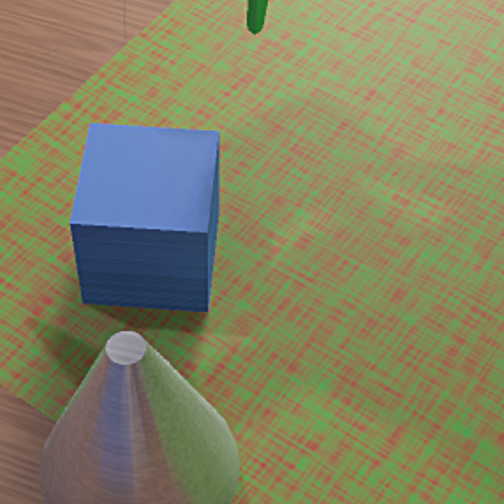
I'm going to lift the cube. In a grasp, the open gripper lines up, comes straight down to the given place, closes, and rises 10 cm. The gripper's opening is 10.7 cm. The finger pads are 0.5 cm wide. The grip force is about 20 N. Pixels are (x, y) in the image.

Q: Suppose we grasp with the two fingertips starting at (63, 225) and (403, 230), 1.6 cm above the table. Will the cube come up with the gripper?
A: Yes.
